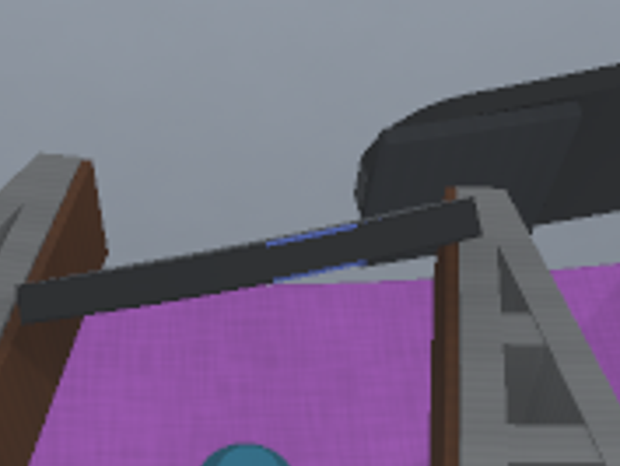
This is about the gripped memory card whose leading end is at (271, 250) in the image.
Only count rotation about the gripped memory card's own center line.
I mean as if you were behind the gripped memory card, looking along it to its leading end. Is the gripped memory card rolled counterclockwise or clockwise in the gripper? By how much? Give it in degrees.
Counterclockwise, 16°
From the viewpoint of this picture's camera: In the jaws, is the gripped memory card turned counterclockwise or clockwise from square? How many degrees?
Counterclockwise, 16°
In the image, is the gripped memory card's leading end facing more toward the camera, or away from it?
Away
